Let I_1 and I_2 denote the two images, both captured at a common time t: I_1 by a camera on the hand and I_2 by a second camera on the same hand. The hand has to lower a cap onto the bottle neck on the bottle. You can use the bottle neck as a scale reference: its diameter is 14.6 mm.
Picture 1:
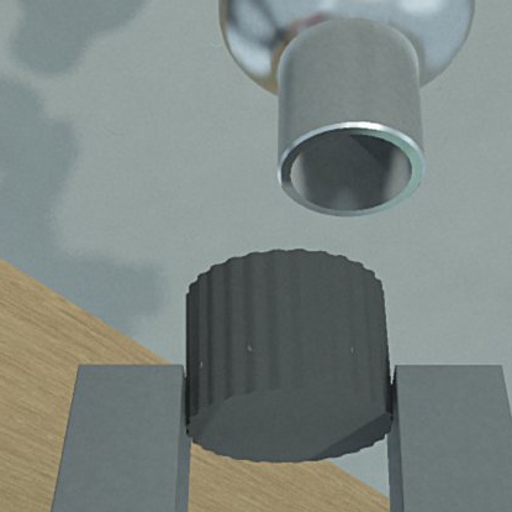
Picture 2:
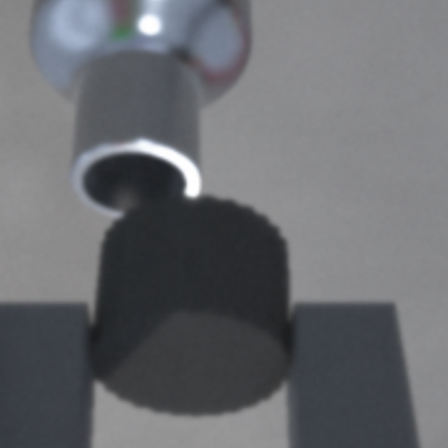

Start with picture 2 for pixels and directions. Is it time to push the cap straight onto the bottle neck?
Not yet. Tilt the cap's rear end 2 degrees right and 5 degrees to the far side, pivoting on its leading end. Shift the cap 6 mm left and 4 mm to the far side. Then slide it straight on.
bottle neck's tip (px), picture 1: (351, 174)
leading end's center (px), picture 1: (284, 298)
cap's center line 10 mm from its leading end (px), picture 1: (288, 394)
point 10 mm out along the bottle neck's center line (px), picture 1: (353, 258)
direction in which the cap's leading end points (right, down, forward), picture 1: [-0.02, -0.91, 0.41]
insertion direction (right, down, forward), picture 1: [0.02, -0.88, 0.48]
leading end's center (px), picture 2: (194, 255)
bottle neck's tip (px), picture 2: (135, 183)
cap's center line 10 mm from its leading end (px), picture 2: (191, 337)
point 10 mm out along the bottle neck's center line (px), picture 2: (132, 259)
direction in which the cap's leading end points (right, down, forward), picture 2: [0.06, -0.82, 0.56]
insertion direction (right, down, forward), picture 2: [0.02, -0.87, 0.50]
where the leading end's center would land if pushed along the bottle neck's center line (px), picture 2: (194, 162)
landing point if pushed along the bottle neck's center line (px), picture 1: (284, 199)
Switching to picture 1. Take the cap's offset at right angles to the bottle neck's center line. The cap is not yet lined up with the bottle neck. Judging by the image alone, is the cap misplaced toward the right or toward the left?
Toward the left
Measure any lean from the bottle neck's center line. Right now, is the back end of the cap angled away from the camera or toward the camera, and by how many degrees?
Away from the camera, 5 degrees
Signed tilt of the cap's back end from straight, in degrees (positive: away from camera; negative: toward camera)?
+5°
